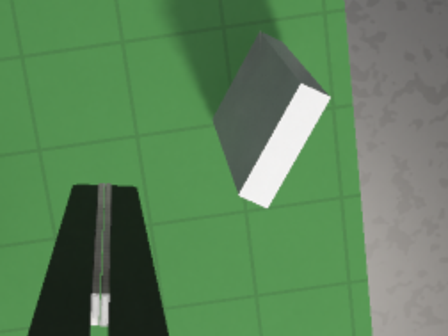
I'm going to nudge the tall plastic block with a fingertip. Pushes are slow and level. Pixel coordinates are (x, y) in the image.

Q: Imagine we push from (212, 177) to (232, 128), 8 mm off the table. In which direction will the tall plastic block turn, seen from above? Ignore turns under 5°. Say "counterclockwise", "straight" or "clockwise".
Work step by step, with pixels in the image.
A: In the image, it goes mostly up.
The center of mass is at (263, 110). Projected to the push's height, it's at (250, 87).
The push's line passes through the center of mass.
Pushing up, through the center of mass, slides it with almost no turn.
Answer: straight
